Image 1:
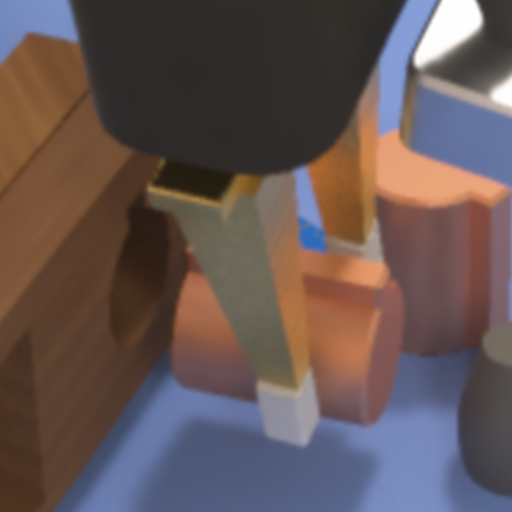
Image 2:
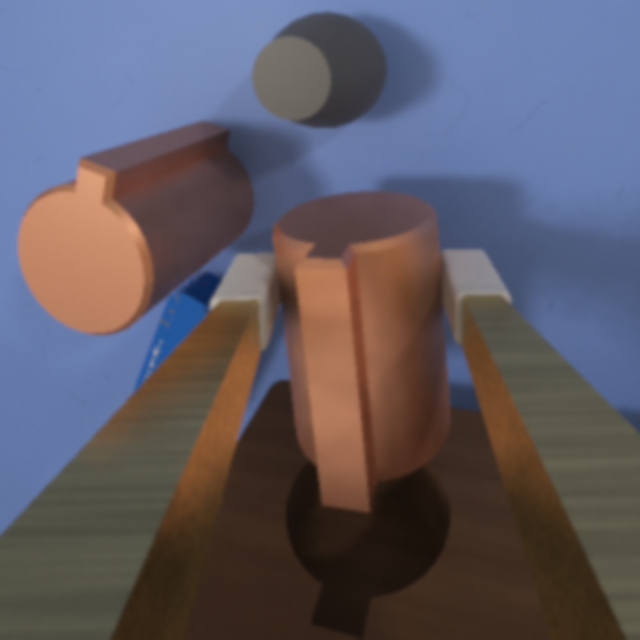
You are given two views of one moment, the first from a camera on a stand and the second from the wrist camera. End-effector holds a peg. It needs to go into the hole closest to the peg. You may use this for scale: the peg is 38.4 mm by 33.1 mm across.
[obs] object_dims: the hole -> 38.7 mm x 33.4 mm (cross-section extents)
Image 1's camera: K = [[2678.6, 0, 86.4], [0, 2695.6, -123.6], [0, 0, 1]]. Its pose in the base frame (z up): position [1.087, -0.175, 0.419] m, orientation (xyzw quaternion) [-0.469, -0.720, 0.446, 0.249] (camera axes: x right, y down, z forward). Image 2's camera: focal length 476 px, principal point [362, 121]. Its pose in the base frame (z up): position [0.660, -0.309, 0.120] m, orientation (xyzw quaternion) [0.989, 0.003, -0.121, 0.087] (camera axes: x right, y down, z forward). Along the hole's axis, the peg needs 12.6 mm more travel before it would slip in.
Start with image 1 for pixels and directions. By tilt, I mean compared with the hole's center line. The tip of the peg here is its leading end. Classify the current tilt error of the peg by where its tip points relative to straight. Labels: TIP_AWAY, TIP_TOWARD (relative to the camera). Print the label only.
TIP_TOWARD
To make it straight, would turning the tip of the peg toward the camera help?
No
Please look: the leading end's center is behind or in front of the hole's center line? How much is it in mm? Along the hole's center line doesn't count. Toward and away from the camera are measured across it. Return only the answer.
behind, 5.6 mm
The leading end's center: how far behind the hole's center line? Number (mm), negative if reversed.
5.6
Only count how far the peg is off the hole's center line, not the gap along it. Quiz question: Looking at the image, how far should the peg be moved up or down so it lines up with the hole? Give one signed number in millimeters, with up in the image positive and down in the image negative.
+5.9 mm
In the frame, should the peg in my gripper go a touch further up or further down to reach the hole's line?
up
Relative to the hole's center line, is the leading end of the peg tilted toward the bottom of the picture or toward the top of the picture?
down
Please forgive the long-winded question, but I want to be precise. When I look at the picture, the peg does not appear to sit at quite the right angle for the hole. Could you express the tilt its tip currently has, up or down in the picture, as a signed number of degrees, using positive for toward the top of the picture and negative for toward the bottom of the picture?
-3°
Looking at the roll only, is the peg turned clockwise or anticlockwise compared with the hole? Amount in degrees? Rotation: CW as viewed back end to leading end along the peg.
0 deg
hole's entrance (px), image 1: [140, 276]
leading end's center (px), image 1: [192, 315]
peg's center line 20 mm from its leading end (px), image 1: [274, 332]
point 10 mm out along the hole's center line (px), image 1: [179, 285]
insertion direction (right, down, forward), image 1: [-0.90, -0.16, 0.41]
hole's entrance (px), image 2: [367, 503]
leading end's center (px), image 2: [373, 418]
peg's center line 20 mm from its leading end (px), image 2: [365, 333]
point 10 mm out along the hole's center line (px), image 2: [367, 461]
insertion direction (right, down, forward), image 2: [0.01, 0.98, 0.17]
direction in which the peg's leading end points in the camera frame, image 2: [0.09, 0.99, 0.15]
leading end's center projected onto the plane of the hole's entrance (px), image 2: [374, 468]
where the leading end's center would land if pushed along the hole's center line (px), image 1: [142, 303]
